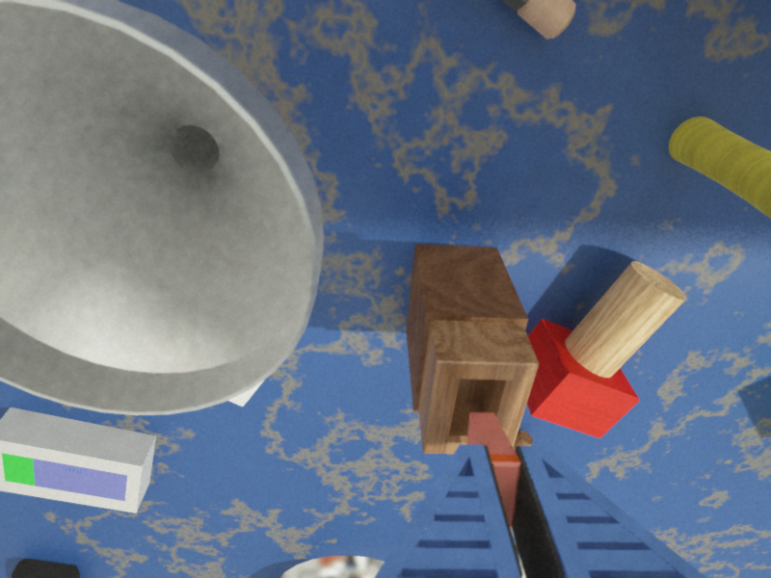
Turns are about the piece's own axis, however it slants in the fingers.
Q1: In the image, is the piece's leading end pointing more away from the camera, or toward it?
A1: Away

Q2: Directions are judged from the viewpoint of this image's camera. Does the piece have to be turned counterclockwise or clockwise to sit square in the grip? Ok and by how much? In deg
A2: 0°

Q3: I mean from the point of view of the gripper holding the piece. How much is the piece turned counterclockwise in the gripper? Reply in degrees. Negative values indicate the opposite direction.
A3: 0
